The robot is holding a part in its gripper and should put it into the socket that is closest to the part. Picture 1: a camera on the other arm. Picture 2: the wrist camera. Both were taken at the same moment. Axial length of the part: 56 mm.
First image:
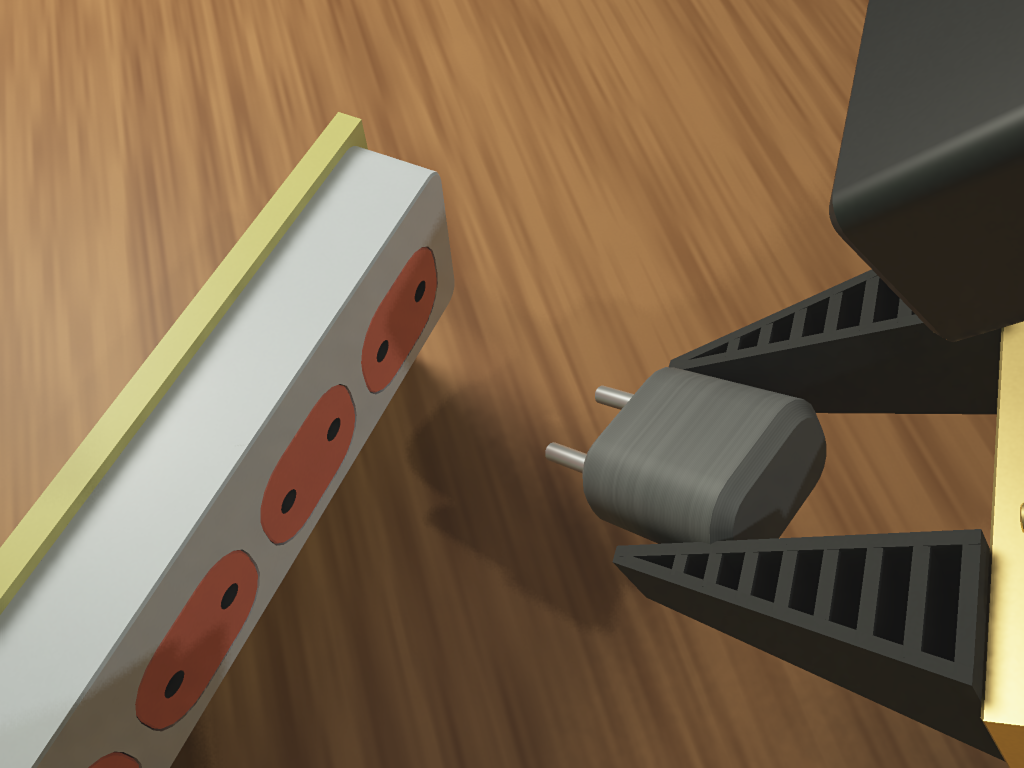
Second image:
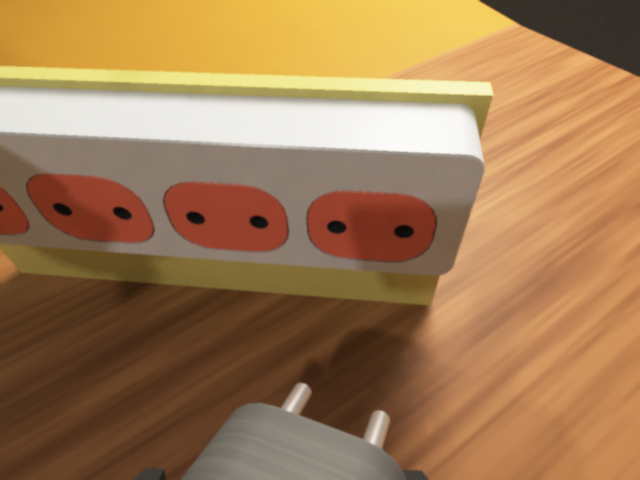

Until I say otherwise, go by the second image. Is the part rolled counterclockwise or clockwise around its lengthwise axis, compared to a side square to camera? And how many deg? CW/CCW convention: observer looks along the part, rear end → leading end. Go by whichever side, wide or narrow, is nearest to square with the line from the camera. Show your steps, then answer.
Across its leading end, its midline runs from (295, 386) to (389, 420)
Square to the camera, that would run from (297, 379) to (387, 427)
So it's rolled about 11° counterclockwise
=> 11° counterclockwise
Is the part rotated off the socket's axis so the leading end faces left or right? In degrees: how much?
13° right
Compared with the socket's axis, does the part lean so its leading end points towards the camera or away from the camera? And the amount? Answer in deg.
30° away
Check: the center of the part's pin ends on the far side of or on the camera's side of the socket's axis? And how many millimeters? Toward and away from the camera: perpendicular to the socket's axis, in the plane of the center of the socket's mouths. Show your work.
The second image: leading end at (341, 403), socket at (369, 229)
The first image: leading end at (575, 421), socket at (401, 320)
Let g be the gap along the axis, d the offset away from the second image's camera, and s the offset to the right in the second image
s ≈ -4.2 mm
In the second image it looks 40.7 mm out along the axis: 0.74 g + 0.67 d + 0.01 s = 40.7
In the first image it looks 45.7 mm out along the axis: 0.93 g + 0.32 d + 0.18 s = 45.7
Solving: g = 46.8 mm, d = 9.1 mm
=> 9.1 mm to the far side
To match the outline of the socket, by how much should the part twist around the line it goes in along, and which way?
Anticlockwise, 3°.
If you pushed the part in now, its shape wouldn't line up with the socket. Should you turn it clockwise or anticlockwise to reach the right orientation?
Turn it anticlockwise.
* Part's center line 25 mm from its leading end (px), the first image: (658, 449)
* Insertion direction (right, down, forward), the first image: [-0.91, -0.34, 0.23]
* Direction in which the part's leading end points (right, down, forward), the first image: [-0.66, -0.21, 0.72]
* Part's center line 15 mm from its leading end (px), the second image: (319, 449)
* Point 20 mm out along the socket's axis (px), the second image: (366, 287)
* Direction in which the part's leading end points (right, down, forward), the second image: [0.33, -0.30, 0.89]
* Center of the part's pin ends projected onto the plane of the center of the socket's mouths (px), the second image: (354, 248)
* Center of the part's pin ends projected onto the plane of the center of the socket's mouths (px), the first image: (398, 355)
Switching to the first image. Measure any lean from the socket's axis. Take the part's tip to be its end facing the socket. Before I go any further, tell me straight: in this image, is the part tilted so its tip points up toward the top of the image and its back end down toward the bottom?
No
